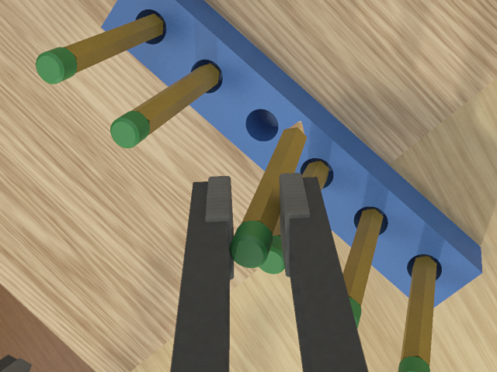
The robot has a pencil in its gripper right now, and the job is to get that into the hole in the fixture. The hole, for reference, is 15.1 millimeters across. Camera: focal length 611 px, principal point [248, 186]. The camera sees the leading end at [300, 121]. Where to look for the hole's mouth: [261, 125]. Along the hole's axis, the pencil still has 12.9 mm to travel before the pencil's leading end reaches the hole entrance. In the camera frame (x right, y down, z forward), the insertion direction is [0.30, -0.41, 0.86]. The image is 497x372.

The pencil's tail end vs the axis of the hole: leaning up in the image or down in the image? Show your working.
Leading end at [300, 121]
50 mm back along its center line: [278, 176]
If it were straight, that would be at [266, 168]
The difference has a component of 6.7 px down in the image
At about 2.72 px/mm, that's 6.7 / 2.72 = 2.5 mm
Its tail end leans asin(2.5 / 50) = 3° that way, so its leading end points up in the image
=> down

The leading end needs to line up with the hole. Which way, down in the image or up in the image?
down

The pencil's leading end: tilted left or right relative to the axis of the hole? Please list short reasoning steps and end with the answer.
Leading end at [300, 121]
50 mm back along its center line: [278, 176]
If it were straight, that would be at [266, 168]
The difference has a component of 11.9 px right
At about 2.9 px/mm, that's 11.9 / 2.9 = 4.1 mm
Its tail end leans asin(4.1 / 50) = 5° that way, so its leading end points left
=> left

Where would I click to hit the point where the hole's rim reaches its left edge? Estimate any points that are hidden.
[245, 123]

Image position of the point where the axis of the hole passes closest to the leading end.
[253, 135]

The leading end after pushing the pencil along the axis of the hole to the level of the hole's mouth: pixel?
[307, 112]
